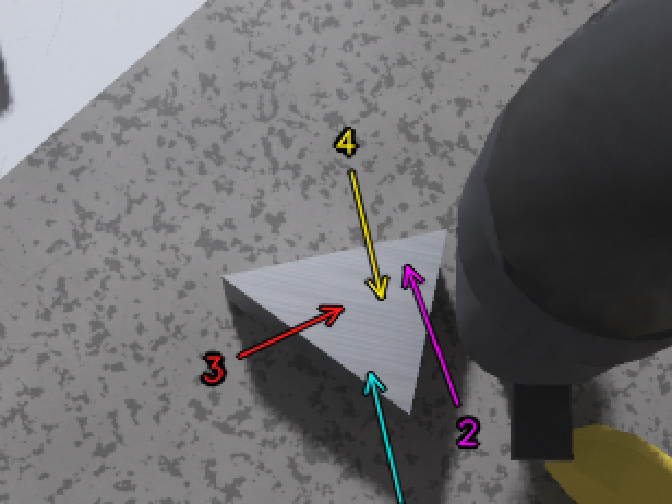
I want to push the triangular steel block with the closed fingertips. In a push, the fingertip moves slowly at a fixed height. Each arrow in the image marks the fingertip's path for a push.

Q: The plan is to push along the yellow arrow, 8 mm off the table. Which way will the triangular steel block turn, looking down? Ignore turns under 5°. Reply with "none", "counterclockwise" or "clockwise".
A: clockwise

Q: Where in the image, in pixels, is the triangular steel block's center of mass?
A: [356, 315]

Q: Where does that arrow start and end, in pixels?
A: From [351, 172] to [381, 296]
